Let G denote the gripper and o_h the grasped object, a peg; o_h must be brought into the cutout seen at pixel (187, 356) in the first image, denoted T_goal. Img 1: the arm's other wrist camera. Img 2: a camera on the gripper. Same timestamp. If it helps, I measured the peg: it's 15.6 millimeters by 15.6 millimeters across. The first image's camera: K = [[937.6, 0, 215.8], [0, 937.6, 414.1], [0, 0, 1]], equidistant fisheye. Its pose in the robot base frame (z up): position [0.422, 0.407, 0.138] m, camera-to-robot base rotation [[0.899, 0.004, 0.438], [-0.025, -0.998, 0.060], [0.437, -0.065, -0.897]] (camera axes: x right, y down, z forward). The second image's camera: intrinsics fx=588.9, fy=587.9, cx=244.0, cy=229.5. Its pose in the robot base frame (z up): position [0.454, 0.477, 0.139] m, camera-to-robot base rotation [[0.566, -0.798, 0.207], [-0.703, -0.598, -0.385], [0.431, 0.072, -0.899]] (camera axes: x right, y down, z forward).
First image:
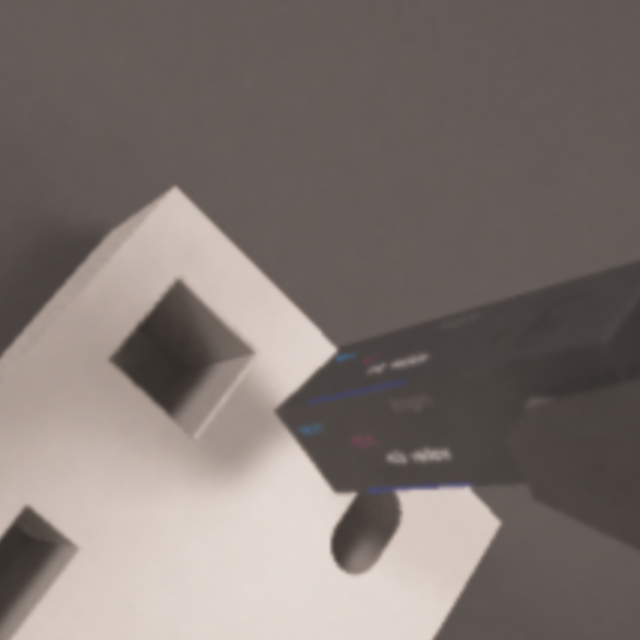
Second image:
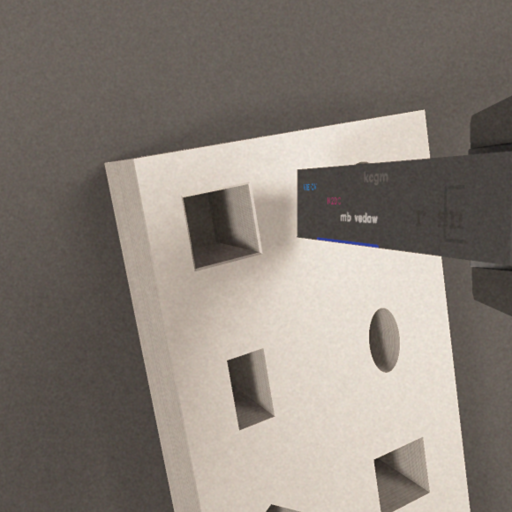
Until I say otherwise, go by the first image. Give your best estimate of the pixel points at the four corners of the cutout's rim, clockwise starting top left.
[180, 277], [257, 353], [194, 436], [111, 360]

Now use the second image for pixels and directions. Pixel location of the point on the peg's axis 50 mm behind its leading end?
[492, 206]

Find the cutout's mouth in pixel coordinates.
[223, 225]

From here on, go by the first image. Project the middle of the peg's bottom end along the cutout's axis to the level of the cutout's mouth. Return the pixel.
[280, 426]

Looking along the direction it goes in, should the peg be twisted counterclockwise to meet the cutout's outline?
Yes.

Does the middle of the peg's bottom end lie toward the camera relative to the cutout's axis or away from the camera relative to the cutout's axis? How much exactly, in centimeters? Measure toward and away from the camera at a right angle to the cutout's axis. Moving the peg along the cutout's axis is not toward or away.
Away, 1.41 cm

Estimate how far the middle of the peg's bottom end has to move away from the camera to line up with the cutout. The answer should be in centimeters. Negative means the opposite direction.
-1.41

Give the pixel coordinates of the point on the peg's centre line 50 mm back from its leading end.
[592, 375]

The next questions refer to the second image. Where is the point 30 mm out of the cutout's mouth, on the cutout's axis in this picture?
[282, 235]

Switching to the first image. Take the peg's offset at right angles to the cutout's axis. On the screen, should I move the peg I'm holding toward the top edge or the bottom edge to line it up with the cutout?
top

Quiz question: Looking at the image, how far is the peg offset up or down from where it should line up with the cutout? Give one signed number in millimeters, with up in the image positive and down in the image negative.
-13.7 mm

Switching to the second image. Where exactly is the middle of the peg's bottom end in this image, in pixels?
[325, 203]

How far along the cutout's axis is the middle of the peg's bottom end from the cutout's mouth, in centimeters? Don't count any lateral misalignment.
1.68 cm

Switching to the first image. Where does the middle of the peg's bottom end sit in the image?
[336, 419]

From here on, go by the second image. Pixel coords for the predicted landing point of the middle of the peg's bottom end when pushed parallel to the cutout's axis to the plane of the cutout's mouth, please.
[289, 201]

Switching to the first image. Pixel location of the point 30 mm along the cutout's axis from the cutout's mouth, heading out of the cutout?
[283, 328]

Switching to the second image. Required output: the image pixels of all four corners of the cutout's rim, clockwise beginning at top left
[183, 197], [249, 184], [260, 252], [196, 269]
